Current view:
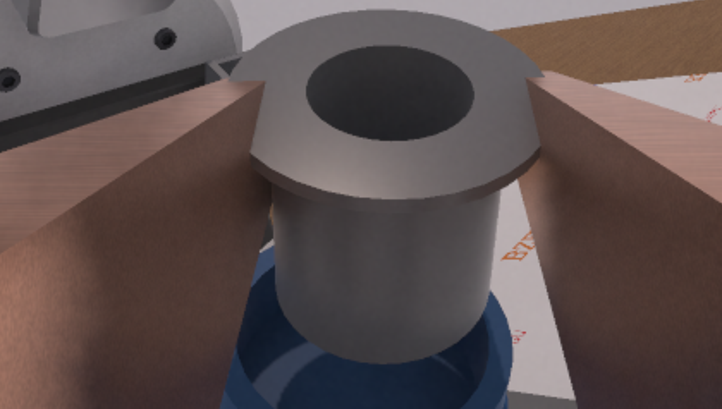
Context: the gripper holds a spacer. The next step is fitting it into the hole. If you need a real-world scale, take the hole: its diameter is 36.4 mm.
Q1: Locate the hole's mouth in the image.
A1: [364, 328]
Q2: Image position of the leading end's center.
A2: [383, 275]
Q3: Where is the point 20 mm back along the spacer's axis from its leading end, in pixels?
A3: [387, 167]
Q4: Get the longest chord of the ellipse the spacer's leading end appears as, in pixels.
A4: 214
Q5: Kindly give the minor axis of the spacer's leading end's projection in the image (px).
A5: 160
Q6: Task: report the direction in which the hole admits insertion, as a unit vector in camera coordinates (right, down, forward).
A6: [-0.12, 0.89, 0.43]
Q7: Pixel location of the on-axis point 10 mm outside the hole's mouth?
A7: [371, 275]
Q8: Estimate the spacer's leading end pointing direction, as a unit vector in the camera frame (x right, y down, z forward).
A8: [-0.05, 0.88, 0.48]
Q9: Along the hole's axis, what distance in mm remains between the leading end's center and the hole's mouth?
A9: 5.4 mm
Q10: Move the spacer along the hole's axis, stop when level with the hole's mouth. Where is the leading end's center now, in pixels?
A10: [379, 302]
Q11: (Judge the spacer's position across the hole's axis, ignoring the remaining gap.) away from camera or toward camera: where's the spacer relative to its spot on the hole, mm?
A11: away from camera, 5.4 mm
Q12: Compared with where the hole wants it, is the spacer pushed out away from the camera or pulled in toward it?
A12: Pushed out
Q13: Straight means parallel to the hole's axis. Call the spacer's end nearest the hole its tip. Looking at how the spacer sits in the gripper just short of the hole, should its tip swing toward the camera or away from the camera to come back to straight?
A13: Its tip should swing 3° toward the camera.
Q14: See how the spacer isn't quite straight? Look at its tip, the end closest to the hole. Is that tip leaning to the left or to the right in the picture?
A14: Right
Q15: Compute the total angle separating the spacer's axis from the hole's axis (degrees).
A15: 5
